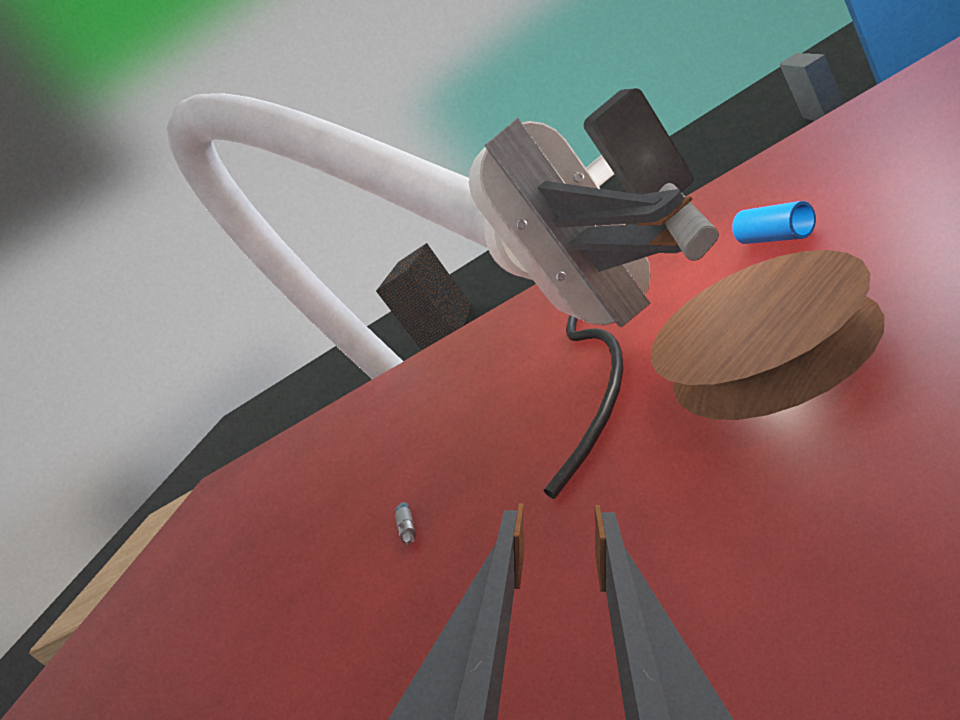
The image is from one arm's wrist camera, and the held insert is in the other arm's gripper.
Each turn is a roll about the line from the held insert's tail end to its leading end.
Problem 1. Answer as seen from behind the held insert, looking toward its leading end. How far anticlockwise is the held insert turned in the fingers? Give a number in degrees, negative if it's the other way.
-17
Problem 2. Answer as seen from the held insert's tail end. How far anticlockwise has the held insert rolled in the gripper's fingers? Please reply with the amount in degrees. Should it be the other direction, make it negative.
-17
